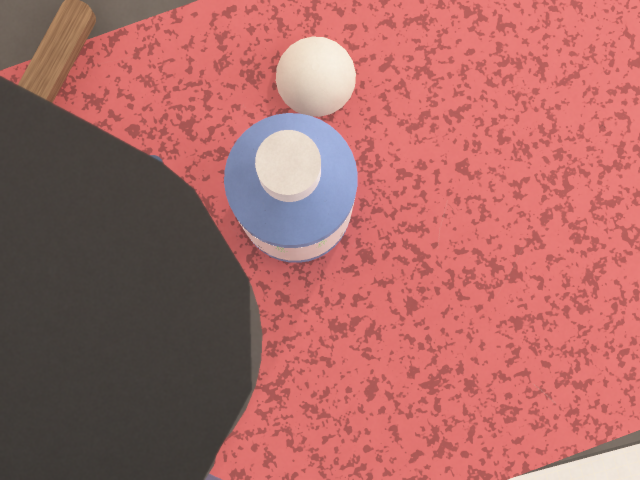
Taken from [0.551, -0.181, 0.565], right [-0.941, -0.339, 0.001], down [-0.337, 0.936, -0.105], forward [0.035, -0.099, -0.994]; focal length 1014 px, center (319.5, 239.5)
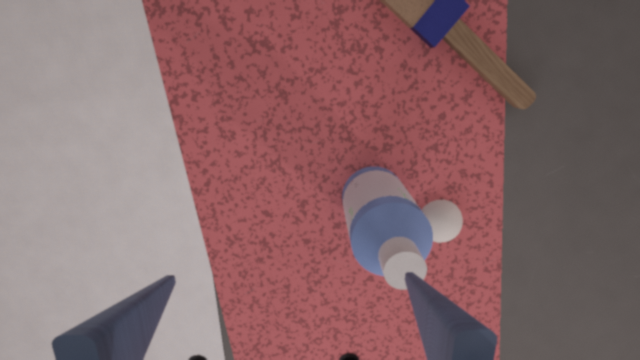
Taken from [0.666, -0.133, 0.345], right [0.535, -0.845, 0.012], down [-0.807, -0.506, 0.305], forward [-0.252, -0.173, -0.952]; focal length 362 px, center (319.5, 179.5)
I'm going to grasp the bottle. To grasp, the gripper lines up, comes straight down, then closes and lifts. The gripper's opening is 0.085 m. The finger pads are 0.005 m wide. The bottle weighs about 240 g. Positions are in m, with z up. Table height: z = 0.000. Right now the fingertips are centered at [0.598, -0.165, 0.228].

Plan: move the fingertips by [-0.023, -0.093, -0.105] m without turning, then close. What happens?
It slips out as the fingers close.
